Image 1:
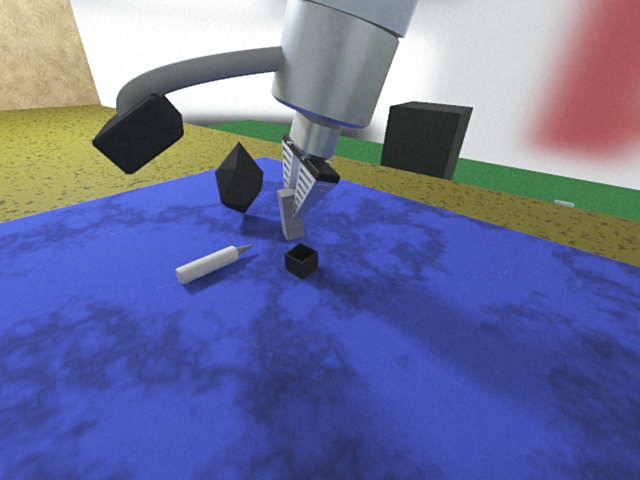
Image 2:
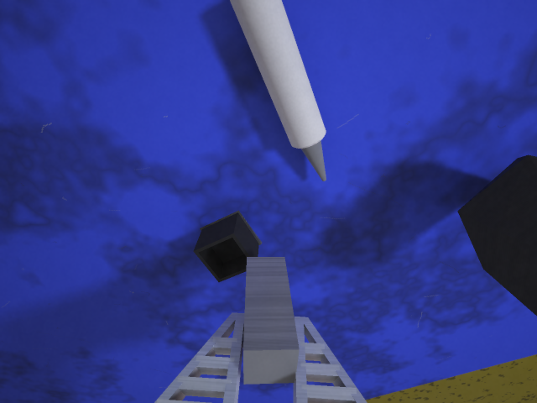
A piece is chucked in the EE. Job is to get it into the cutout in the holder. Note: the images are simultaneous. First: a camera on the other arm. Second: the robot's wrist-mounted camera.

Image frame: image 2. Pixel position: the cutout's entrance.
[225, 259]
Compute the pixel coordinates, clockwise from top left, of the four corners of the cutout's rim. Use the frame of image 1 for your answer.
[286, 253], [300, 244], [315, 251], [301, 262]
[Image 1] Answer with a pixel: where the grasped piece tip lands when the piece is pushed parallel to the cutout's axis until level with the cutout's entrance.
[294, 241]
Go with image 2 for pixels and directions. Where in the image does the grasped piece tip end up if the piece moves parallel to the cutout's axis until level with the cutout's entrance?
[265, 259]
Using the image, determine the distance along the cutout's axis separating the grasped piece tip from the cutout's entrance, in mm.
8.2 mm
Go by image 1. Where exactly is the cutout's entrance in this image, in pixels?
[301, 252]
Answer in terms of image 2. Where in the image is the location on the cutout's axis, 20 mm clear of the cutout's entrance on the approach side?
[218, 292]
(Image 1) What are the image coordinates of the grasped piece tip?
[293, 234]
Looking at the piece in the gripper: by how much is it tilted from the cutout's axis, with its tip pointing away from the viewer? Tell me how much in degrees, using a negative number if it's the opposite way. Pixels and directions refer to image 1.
-3
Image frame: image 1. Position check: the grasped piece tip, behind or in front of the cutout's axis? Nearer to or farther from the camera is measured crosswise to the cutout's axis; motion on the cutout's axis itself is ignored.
behind
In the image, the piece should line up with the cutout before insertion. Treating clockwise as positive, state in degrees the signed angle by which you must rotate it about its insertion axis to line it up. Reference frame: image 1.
-30°
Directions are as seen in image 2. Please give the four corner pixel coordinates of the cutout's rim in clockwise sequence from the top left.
[198, 252], [232, 237], [252, 265], [219, 279]
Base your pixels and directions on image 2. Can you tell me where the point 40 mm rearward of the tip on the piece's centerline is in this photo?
[270, 362]
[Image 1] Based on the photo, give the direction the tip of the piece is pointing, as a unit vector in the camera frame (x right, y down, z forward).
[0.06, 0.84, 0.55]
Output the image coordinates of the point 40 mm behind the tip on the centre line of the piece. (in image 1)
[288, 193]
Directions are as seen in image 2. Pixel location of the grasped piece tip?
[265, 271]
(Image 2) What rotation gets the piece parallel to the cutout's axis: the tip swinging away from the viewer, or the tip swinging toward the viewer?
toward
